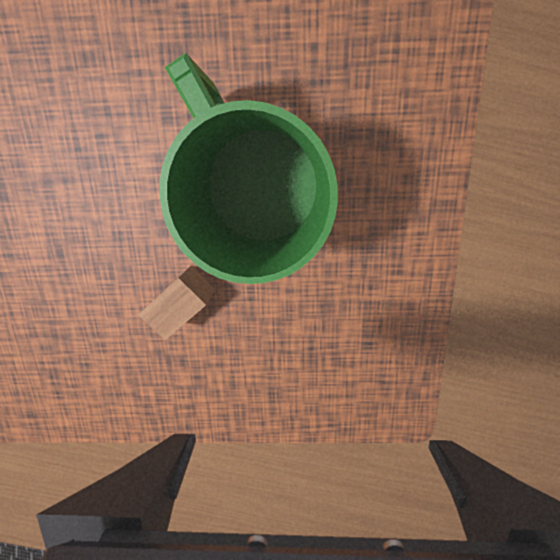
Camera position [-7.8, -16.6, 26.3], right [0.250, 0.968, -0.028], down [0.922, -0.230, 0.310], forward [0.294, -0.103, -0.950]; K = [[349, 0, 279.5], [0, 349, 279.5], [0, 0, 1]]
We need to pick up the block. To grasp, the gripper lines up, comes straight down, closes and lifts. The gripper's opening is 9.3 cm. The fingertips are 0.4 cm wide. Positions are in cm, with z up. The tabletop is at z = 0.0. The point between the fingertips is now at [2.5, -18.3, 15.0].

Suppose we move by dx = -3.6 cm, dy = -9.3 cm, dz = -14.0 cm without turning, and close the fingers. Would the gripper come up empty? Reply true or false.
false

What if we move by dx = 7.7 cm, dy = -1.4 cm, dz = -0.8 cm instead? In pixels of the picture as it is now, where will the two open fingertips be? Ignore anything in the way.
[224, 553] and [413, 559]

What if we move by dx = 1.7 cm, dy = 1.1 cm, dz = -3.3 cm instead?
[243, 411] and [429, 416]

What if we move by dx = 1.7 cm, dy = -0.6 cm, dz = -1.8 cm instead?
[205, 439] and [406, 444]

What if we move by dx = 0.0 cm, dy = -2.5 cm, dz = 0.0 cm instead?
[139, 448] and [367, 454]

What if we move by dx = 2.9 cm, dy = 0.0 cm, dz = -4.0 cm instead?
[232, 425] and [407, 429]

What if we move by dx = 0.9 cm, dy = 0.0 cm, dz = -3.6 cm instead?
[219, 398] and [403, 402]

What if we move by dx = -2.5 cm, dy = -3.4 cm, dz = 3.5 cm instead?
[30, 478] and [343, 487]
